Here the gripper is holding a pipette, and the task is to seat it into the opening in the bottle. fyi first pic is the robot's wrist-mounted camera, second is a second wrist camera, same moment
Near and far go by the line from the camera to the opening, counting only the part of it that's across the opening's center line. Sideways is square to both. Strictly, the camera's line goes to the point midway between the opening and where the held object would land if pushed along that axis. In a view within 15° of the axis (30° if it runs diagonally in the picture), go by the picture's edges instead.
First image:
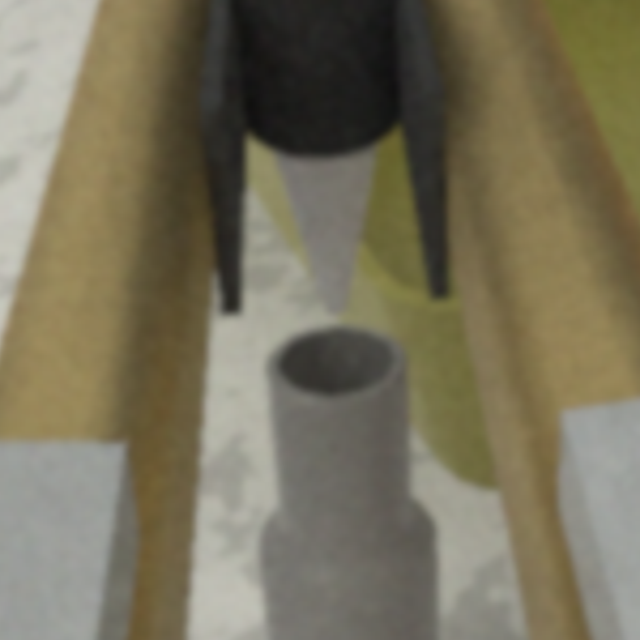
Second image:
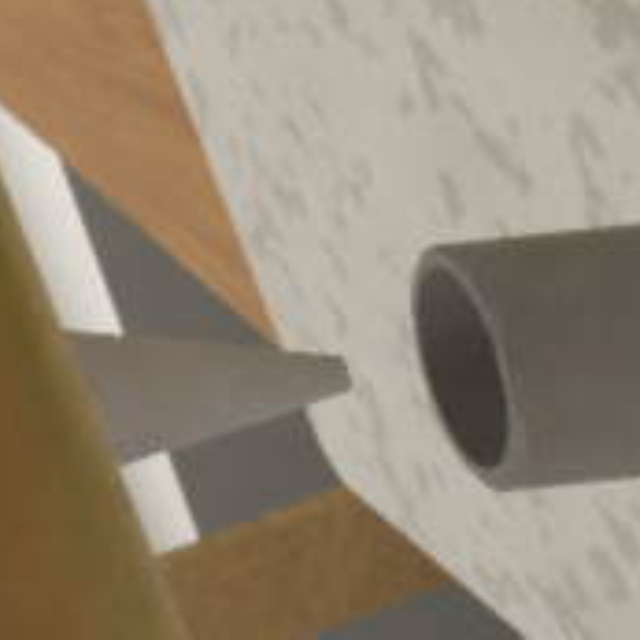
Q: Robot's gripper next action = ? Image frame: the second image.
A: It's lined up and straight, so push it straight in.

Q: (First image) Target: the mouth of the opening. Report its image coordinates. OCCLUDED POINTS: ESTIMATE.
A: (336, 361)

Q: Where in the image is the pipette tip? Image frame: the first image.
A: (335, 309)

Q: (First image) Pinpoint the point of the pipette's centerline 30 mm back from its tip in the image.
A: (318, 49)

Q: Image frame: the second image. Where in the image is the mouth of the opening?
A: (459, 365)

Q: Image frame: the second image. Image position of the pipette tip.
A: (344, 373)

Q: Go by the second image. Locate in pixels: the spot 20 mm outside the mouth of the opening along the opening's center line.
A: (127, 400)

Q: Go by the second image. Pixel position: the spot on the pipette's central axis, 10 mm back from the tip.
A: (178, 391)

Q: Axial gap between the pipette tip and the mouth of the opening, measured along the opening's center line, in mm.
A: 7.0 mm

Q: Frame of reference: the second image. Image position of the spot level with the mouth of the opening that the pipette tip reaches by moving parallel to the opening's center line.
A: (460, 361)

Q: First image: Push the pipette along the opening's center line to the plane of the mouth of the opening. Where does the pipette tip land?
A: (339, 361)

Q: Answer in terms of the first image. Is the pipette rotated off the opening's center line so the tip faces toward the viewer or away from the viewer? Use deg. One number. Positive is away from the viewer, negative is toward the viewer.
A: 0.0
